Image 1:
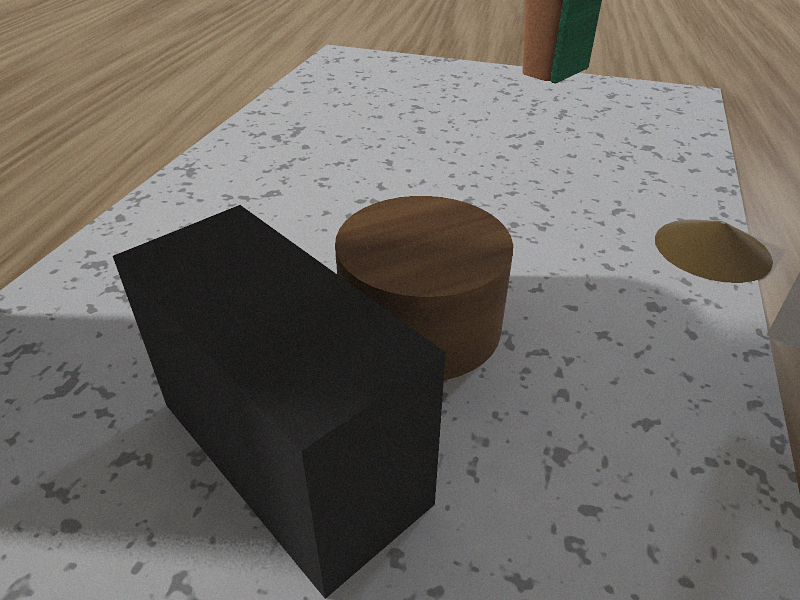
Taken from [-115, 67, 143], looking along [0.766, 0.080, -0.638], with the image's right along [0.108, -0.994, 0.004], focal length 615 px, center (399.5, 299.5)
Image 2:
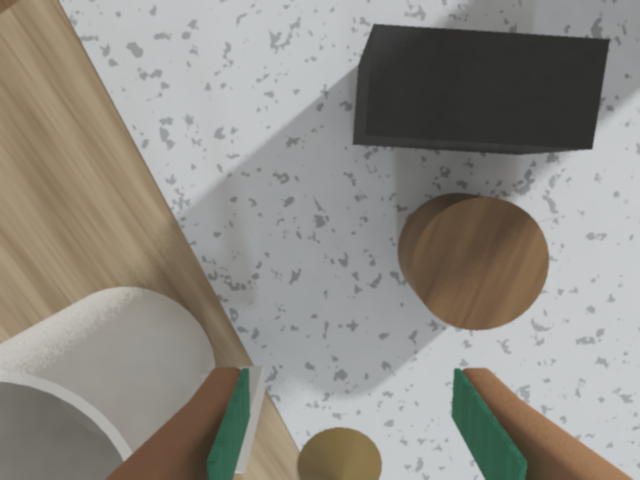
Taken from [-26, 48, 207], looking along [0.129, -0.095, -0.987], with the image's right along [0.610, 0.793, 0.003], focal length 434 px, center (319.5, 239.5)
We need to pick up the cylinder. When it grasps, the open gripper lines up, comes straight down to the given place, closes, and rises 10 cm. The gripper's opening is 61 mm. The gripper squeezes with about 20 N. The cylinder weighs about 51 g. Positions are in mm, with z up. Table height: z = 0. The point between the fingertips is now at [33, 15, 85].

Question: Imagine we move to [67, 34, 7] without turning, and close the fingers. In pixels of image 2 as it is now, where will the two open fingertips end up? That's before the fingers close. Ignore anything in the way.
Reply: [349, 340] and [474, 340]

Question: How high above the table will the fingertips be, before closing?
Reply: 7 mm

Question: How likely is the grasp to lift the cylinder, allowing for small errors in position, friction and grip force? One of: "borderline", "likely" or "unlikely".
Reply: unlikely
